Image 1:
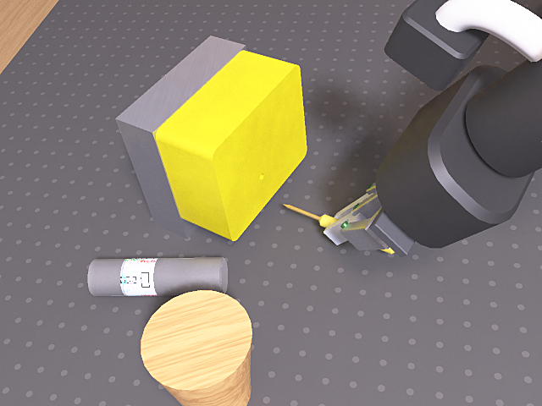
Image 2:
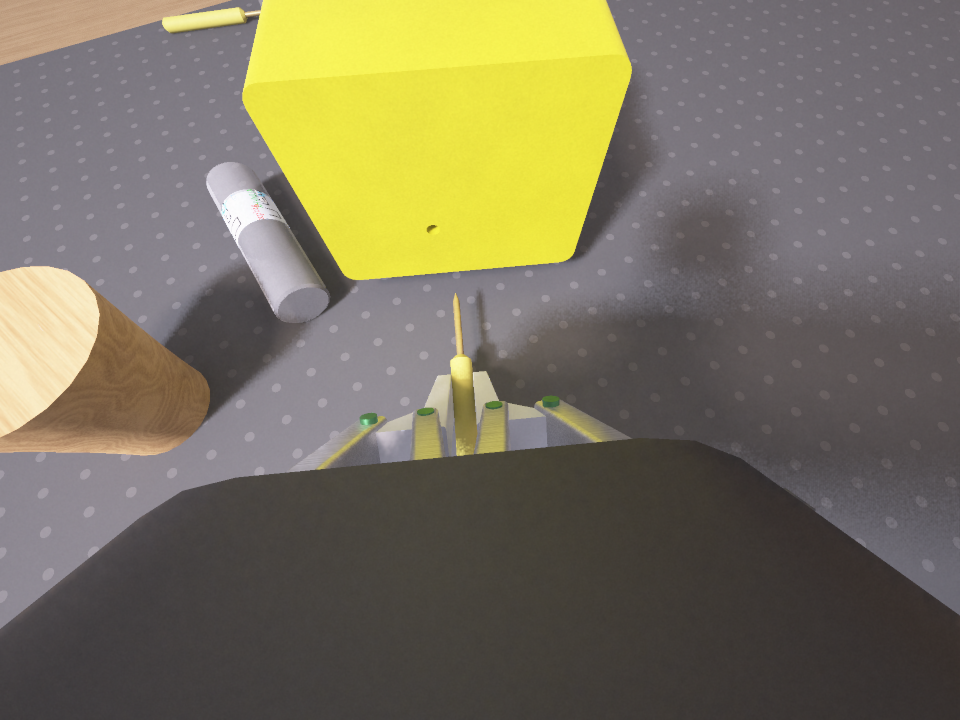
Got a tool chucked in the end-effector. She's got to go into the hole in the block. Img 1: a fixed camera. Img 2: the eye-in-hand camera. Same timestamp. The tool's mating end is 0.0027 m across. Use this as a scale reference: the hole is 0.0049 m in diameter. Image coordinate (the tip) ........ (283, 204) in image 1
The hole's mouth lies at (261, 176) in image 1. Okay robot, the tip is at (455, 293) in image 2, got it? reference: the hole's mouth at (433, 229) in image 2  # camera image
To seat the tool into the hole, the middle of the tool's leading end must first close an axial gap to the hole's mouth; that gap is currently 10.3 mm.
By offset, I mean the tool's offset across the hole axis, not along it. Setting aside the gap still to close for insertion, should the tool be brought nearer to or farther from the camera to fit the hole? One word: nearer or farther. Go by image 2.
nearer
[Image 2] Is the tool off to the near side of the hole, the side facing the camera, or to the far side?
far
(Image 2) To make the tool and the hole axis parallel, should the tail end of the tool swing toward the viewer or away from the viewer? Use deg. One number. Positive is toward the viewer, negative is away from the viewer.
0
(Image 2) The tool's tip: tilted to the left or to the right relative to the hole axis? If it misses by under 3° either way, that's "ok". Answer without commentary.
ok
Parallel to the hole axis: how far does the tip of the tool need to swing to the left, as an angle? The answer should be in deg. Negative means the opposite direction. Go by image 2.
0
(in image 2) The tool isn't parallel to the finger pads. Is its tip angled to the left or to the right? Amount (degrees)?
0°
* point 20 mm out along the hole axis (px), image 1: (288, 187)
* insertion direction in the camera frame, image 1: [-0.84, -0.33, 0.43]
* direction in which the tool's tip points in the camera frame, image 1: [-0.84, -0.33, 0.43]
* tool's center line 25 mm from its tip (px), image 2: (460, 348)
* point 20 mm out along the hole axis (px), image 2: (436, 277)
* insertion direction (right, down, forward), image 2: [-0.09, -0.92, 0.38]
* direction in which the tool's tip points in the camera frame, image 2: [-0.09, -0.92, 0.38]
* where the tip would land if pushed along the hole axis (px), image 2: (453, 272)
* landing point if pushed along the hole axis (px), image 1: (270, 199)
